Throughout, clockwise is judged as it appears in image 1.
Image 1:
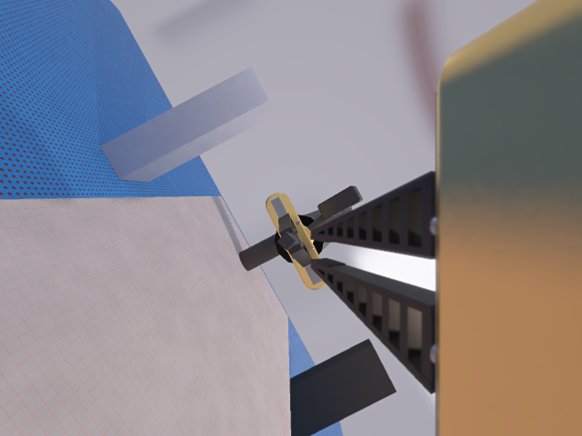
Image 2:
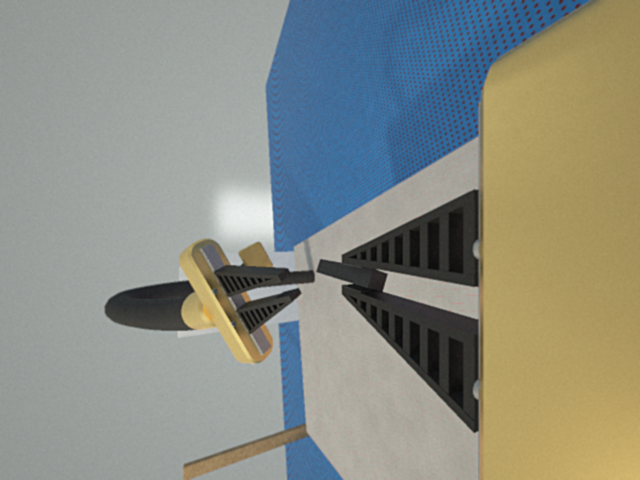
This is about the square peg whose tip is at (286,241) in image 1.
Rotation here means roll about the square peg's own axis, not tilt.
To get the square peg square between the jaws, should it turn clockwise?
Yes
